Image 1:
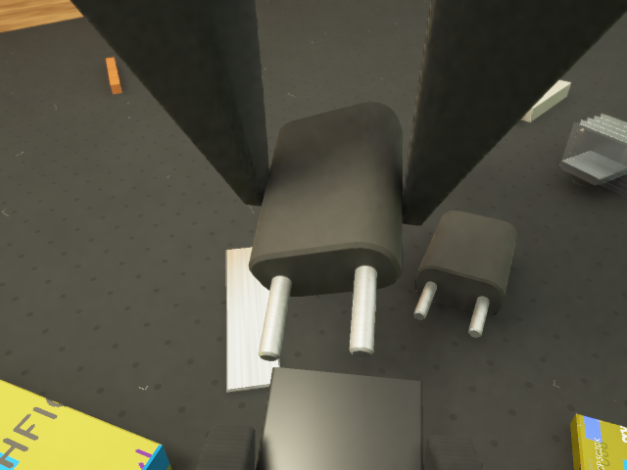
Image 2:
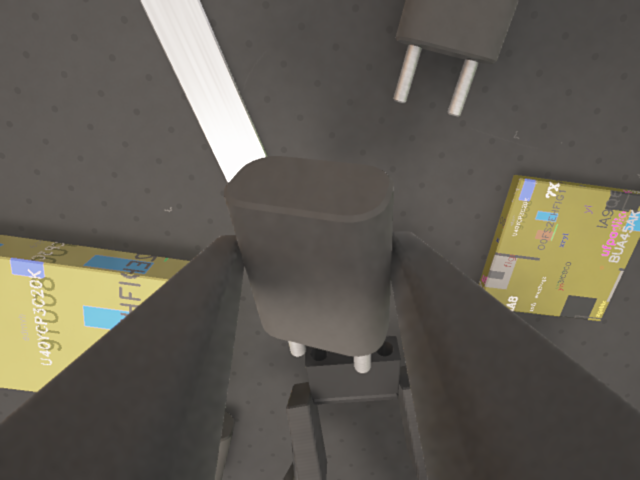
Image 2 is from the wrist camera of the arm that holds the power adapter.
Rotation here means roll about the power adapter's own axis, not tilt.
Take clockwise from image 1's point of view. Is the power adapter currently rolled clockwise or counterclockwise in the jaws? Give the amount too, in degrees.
Counterclockwise, 20 degrees
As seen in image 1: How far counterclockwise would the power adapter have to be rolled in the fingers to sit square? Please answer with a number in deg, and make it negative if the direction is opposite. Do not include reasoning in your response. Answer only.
-20
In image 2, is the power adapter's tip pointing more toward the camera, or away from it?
Away
